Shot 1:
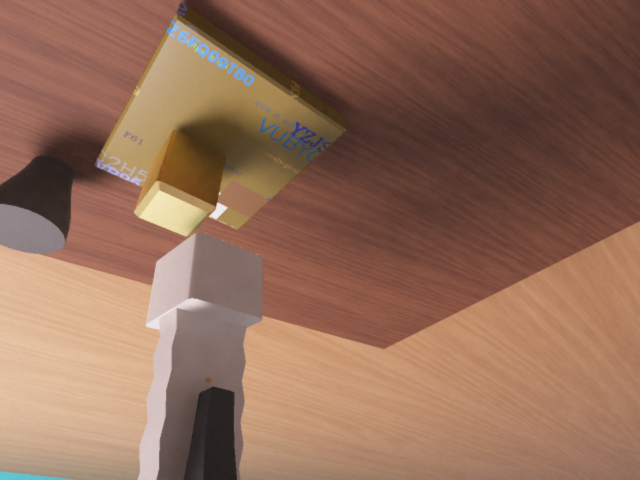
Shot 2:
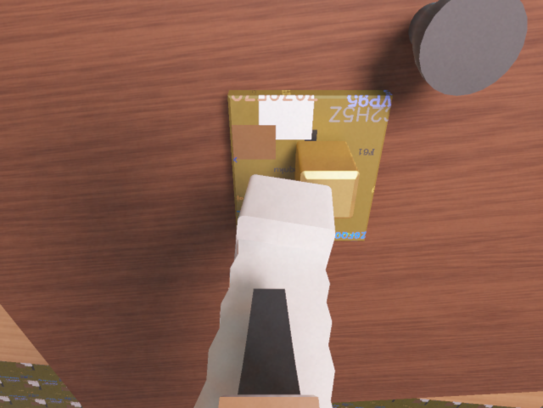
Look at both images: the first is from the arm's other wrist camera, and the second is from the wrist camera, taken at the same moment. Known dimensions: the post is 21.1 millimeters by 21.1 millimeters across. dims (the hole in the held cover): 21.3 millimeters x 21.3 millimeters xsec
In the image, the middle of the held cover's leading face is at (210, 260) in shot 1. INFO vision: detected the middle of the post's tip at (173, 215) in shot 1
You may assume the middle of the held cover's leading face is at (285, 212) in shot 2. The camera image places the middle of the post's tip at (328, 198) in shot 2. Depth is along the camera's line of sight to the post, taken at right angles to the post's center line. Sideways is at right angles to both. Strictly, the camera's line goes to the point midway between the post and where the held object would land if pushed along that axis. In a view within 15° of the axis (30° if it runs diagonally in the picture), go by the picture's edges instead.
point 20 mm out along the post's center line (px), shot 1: (159, 265)
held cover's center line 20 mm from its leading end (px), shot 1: (205, 315)
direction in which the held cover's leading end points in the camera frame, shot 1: [-0.07, -0.83, 0.56]
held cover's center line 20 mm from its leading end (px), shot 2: (281, 252)
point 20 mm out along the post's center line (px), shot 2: (337, 234)
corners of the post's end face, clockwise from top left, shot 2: (305, 178), (355, 178), (349, 218), (303, 218)
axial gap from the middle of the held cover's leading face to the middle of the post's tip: 10.5 mm
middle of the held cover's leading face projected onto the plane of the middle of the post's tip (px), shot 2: (284, 195)
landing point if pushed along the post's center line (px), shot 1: (214, 235)
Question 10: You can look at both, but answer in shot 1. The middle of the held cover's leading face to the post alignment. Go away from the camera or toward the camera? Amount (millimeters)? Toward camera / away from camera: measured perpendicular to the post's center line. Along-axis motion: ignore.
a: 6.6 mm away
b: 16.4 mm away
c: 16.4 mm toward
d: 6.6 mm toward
d
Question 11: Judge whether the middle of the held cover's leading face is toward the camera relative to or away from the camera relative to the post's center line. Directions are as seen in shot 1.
away
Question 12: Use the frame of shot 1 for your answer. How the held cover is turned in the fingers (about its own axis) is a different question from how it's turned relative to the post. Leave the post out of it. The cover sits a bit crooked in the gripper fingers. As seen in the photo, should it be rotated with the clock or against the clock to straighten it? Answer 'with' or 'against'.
against
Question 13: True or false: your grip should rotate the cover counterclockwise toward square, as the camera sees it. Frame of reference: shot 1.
True
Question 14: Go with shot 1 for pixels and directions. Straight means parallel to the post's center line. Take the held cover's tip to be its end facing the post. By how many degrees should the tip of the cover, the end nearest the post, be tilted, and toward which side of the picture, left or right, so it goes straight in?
5° to the right
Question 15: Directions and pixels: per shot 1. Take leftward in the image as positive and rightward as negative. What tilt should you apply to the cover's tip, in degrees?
-5°
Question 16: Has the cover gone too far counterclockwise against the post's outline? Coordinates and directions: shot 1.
No
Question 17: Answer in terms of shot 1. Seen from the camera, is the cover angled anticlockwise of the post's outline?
No
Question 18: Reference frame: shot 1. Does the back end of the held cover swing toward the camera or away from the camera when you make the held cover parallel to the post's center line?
toward
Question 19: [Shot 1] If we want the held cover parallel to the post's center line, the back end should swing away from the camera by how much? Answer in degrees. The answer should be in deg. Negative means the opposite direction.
-3
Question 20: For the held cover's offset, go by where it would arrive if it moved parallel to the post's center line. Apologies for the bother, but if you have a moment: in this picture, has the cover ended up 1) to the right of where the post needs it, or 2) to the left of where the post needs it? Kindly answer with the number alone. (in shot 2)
2
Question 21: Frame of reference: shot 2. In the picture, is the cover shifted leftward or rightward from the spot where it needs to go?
It's shifted leftward.
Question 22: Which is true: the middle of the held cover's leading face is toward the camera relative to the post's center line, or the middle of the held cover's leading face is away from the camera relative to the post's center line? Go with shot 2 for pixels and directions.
toward
